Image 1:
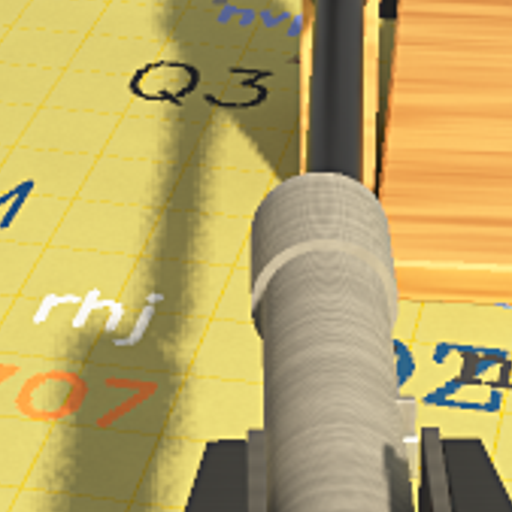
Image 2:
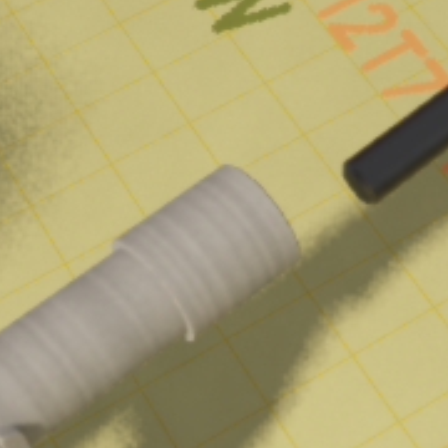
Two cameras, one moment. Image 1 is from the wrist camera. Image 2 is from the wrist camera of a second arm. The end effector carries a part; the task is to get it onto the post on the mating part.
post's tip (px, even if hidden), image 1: (332, 219)
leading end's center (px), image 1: (319, 234)
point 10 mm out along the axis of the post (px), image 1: (330, 272)
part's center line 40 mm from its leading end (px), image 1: (336, 459)
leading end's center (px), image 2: (261, 213)
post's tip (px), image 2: (355, 187)
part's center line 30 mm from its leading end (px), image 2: (25, 382)
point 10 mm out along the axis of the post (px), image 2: (285, 239)
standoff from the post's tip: 11 mm
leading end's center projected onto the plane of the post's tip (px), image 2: (339, 155)
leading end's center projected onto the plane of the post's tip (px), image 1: (322, 177)
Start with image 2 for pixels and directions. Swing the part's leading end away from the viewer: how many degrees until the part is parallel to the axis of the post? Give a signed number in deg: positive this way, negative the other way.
-5.6
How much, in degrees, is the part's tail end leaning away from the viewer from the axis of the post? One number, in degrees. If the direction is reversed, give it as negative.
-5.6
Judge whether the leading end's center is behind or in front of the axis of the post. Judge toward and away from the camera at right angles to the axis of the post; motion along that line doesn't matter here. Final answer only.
in front
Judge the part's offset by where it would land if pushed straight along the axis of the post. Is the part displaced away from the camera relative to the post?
No
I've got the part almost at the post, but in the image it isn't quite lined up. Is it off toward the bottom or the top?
top
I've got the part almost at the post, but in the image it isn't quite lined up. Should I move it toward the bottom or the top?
bottom
